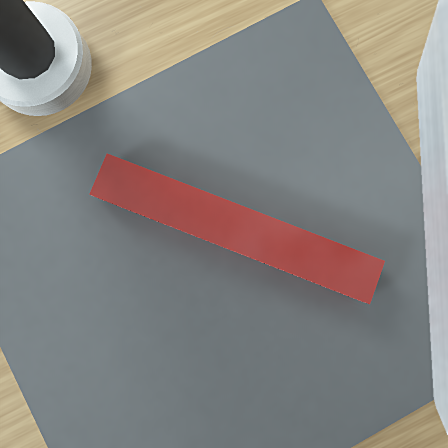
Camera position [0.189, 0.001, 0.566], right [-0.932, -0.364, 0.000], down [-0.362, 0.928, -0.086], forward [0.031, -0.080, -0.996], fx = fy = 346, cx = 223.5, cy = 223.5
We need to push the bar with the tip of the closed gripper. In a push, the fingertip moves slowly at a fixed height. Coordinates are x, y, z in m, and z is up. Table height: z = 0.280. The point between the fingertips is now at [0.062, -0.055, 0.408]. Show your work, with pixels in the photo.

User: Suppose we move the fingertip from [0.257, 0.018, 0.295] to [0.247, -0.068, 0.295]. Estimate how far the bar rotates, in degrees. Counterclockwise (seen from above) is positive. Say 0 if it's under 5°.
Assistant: Center of mass: [235, 228]
Path: [135, 242] to [188, 146]
Looking along the push, its line passes 0.064 m left of the center of mass.
Pushing on the left turns it clockwise.
Answer: -34
